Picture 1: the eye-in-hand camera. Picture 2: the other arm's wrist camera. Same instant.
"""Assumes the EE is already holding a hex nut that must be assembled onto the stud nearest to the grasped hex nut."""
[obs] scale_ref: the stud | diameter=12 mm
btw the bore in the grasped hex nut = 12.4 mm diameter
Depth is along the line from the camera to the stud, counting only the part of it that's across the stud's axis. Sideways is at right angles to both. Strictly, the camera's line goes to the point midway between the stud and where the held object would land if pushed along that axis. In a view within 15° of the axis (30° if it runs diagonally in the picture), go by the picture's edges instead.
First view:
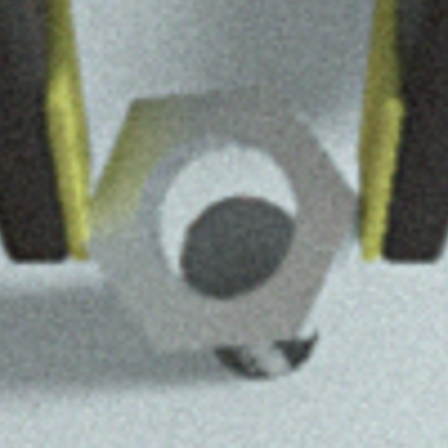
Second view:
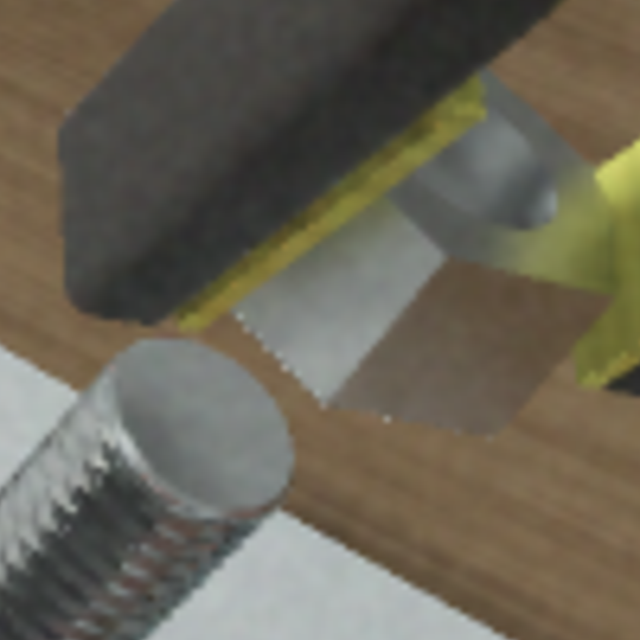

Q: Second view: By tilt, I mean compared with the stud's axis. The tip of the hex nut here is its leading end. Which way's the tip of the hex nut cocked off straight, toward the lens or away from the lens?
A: Toward
